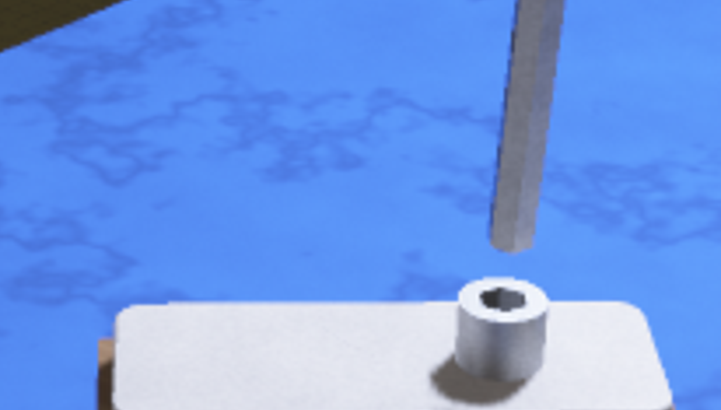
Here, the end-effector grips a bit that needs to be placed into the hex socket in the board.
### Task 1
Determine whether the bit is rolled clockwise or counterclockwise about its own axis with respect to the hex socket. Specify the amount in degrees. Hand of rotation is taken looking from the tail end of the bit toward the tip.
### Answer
Hard to tell from this view: probably between 8 deg clockwise and 25 deg counterclockwise. I'd look again from closer, or from another side.
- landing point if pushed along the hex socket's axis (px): [505, 308]
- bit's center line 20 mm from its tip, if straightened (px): [519, 88]
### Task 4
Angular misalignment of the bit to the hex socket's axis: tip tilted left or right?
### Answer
left
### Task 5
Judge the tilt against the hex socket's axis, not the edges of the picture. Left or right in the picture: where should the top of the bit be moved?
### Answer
Left
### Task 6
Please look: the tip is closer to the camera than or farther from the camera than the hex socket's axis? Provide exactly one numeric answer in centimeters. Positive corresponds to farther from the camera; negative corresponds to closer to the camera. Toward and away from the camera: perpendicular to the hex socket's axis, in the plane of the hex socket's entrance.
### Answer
-0.23
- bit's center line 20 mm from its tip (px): [527, 105]
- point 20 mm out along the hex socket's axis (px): [512, 151]
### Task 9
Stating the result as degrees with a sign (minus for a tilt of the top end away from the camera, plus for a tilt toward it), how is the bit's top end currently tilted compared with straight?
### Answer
+11°
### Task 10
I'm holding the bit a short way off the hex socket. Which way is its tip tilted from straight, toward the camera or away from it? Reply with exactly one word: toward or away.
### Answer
away
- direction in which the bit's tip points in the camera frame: [-0.10, 0.85, 0.52]
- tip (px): [509, 241]
